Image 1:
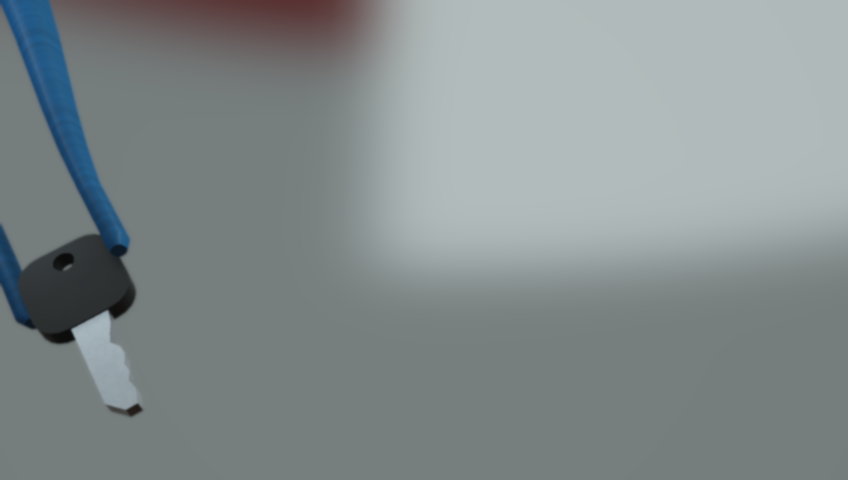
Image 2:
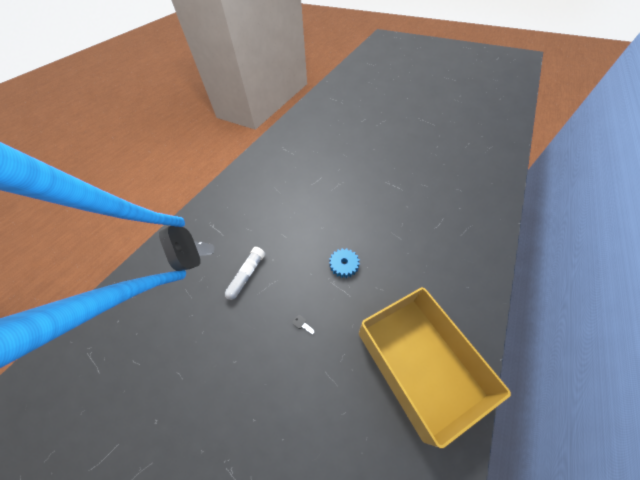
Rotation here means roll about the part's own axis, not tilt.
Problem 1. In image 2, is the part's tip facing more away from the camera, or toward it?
Away

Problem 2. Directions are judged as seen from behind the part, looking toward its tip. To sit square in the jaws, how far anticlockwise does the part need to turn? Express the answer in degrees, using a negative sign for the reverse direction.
-19

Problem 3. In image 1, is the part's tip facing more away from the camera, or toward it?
Toward
